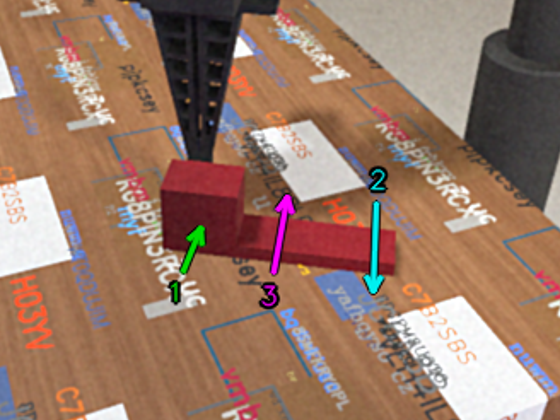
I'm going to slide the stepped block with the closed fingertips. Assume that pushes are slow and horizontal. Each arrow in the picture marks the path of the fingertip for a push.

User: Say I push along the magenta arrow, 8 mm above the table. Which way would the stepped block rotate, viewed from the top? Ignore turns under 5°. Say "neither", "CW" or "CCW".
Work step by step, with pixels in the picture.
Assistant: The push goes from (273, 272) to (287, 197).
In the picture, it goes mostly up.
The center of mass is at (238, 219). Projected to the push's height, it's at (238, 232).
The push's line passes right of the center of mass.
Pushing up, right of the center of mass, turns it counterclockwise.
Answer: CCW
